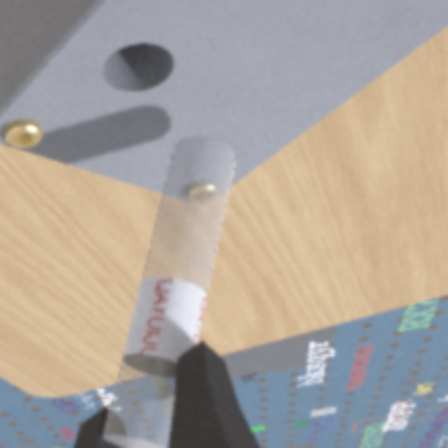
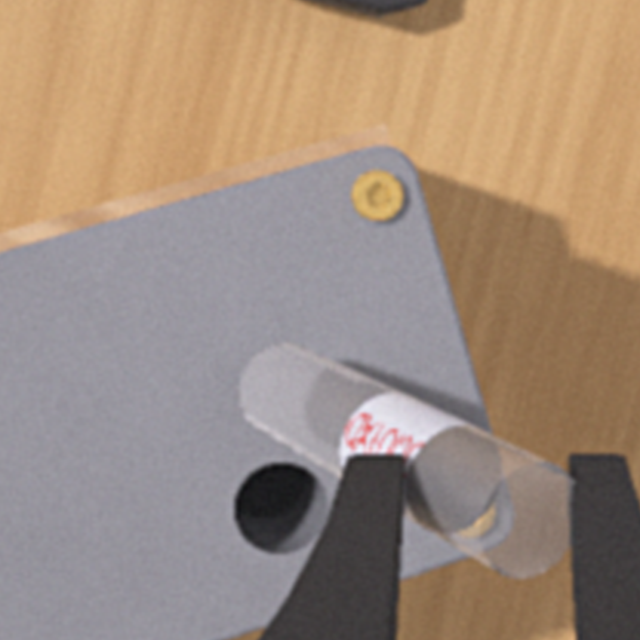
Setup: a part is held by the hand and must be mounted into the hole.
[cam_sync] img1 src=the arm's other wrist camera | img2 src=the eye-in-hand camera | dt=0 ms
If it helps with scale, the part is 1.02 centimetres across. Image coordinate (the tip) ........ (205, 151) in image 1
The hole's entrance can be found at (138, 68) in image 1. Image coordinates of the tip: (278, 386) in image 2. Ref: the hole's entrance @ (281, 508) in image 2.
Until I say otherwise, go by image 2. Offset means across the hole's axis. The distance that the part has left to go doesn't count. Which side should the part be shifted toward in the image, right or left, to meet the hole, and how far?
Right, 0.9 mm
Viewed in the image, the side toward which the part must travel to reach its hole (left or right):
Right
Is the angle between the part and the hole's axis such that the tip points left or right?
left
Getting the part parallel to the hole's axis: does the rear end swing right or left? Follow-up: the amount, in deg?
20° left
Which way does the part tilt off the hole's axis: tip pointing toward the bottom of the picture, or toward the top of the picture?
up
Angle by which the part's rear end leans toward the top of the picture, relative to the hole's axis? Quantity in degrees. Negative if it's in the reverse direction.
-8
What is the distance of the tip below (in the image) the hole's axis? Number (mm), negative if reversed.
-15.1
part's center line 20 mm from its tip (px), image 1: (179, 264)
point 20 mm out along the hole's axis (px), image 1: (157, 180)
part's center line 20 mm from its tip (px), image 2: (366, 432)
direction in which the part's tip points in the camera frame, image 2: [-0.54, -0.24, 0.81]
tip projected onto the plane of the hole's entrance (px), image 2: (271, 378)
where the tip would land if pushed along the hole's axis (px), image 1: (197, 109)
